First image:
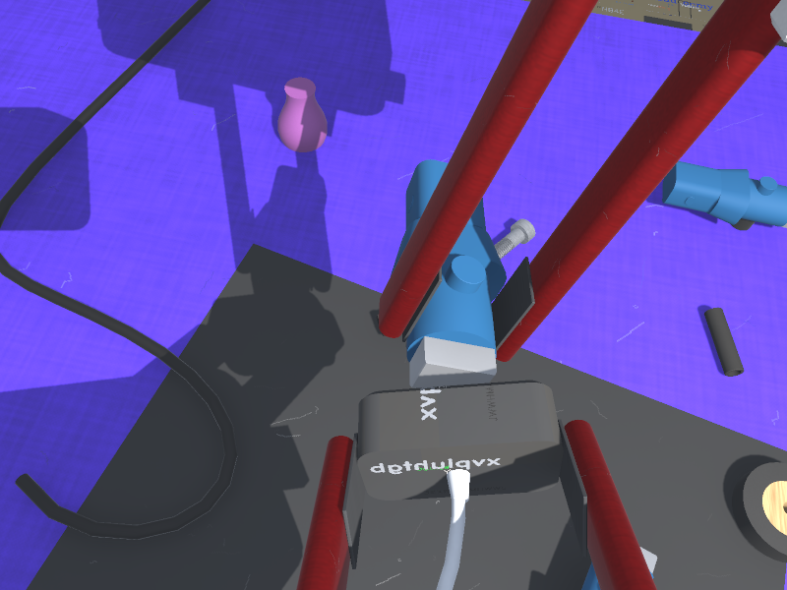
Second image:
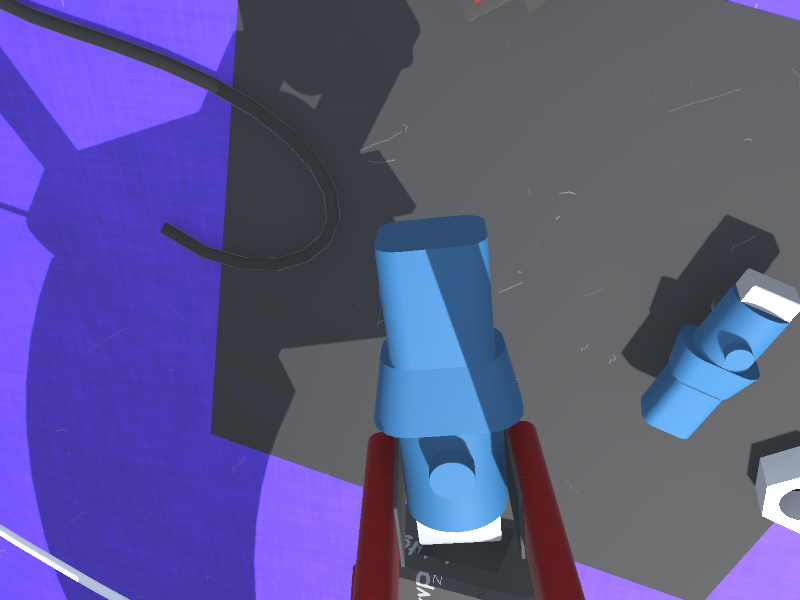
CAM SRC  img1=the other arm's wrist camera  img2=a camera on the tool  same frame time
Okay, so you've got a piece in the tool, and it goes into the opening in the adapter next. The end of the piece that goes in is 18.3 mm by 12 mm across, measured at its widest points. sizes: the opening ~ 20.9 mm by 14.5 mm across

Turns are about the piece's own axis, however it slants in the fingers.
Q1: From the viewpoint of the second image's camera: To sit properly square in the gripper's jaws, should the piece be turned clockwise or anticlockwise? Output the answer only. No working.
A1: anticlockwise
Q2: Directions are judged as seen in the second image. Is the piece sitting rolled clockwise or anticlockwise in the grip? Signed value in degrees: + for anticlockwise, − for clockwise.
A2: -2.2
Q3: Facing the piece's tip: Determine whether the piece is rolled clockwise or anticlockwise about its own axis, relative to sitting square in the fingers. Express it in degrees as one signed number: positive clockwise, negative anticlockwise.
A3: -2.2
